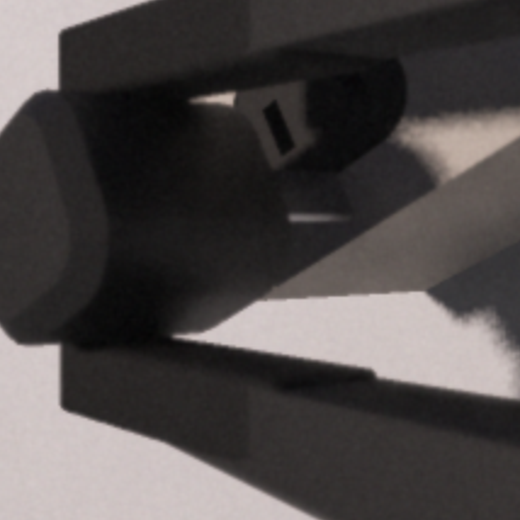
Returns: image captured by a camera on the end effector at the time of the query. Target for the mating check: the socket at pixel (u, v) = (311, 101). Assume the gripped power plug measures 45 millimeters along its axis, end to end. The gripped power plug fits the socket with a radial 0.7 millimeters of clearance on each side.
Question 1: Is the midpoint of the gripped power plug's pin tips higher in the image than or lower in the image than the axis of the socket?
Lower
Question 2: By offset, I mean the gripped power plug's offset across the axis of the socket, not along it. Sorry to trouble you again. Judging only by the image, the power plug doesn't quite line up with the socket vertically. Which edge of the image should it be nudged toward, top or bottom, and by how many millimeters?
Top, 15 mm
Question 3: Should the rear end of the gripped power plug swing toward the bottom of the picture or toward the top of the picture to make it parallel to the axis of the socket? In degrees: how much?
0°
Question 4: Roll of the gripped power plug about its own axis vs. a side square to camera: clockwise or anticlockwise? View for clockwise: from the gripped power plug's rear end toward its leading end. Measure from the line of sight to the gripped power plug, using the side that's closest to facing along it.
Anticlockwise
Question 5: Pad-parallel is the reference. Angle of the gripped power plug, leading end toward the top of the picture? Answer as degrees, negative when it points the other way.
0
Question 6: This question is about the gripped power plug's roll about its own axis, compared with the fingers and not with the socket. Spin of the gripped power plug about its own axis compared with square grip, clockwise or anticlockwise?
Anticlockwise
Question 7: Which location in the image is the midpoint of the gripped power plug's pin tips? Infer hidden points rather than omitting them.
[307, 220]
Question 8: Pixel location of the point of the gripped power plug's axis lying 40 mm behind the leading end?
[47, 220]
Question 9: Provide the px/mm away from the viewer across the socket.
6.0
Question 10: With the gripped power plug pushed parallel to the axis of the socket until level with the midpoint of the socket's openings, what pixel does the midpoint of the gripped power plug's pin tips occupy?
[312, 220]
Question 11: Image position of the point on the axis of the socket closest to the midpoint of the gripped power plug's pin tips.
[306, 100]
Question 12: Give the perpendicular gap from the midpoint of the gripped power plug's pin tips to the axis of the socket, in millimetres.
16 mm
